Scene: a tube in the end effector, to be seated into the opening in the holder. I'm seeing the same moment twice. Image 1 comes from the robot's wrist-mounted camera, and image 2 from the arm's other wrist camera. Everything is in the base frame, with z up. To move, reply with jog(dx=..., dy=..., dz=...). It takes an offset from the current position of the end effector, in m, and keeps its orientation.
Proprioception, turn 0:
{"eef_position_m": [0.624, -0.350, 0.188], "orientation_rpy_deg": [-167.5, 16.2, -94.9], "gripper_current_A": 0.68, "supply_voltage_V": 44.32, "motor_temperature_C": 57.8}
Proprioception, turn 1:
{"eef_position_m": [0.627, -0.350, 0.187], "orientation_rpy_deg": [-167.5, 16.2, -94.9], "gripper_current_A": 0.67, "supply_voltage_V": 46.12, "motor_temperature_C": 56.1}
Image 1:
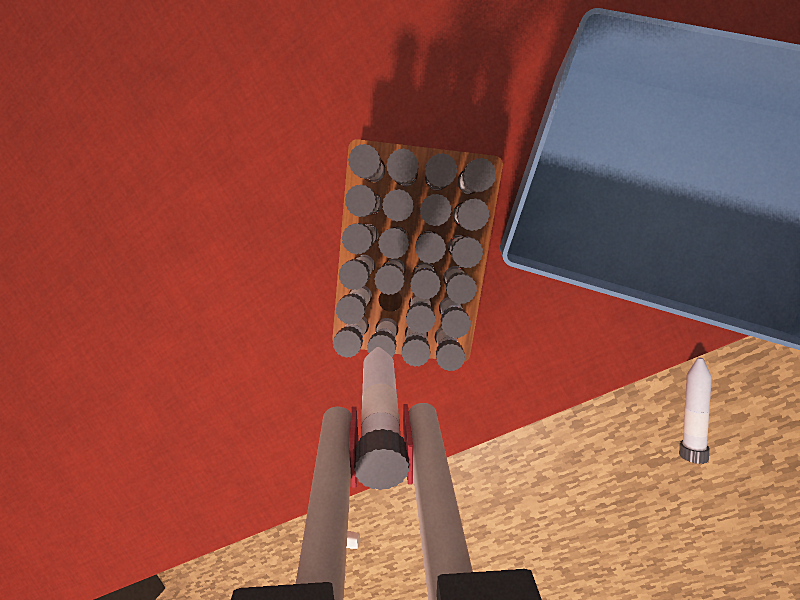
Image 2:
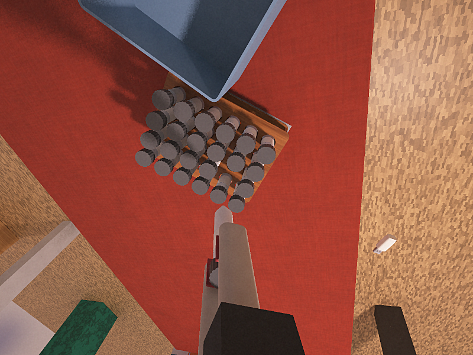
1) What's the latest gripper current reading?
0.67 A

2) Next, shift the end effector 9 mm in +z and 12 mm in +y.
jog(dx=0.000, dy=0.012, dz=0.009)
